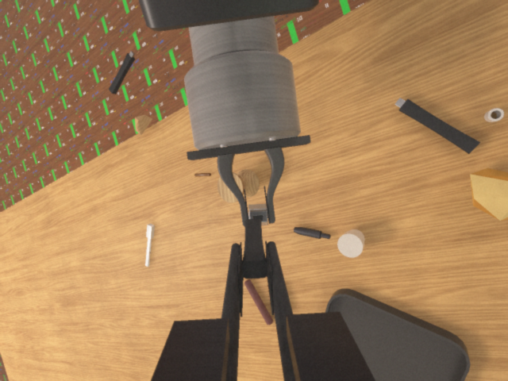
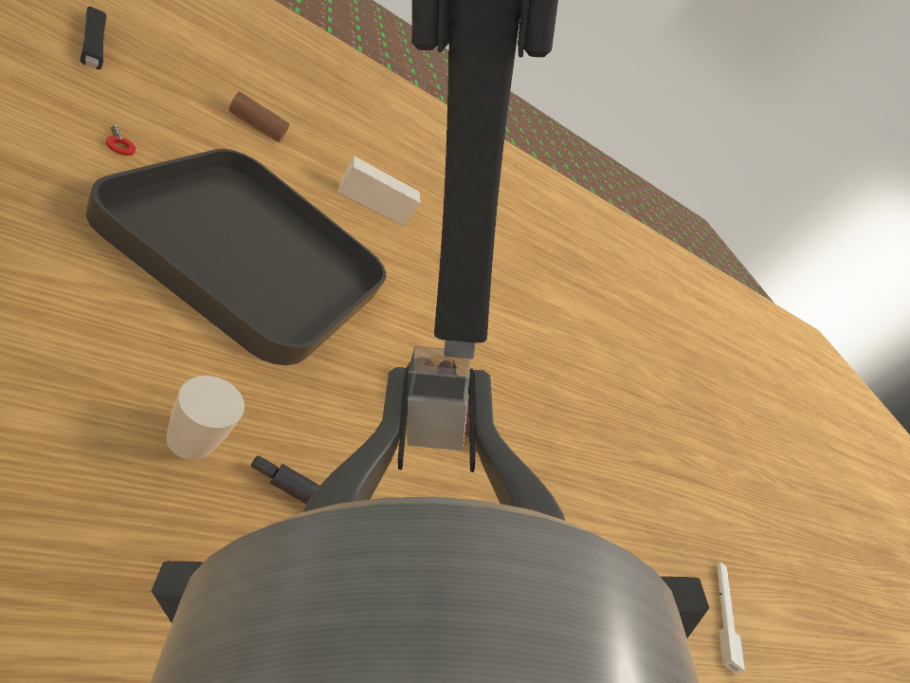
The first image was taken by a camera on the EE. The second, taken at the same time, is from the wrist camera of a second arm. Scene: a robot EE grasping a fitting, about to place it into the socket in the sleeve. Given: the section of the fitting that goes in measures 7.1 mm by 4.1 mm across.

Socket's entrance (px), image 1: x=258, y=218
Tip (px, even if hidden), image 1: x=252, y=222
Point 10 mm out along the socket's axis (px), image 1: x=258, y=222
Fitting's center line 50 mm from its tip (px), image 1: x=253, y=248
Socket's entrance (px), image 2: x=440, y=360
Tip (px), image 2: x=459, y=353
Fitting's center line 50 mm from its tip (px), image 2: x=475, y=135
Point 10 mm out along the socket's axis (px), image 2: x=442, y=324
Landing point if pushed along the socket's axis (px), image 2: x=459, y=356
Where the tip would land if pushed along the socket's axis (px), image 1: x=252, y=221

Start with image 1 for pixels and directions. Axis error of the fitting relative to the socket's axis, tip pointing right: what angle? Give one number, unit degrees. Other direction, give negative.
0

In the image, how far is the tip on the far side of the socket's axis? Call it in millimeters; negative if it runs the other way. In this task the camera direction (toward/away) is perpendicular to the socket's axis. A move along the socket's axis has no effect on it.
2.1

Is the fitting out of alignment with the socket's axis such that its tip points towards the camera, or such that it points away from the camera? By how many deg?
0°
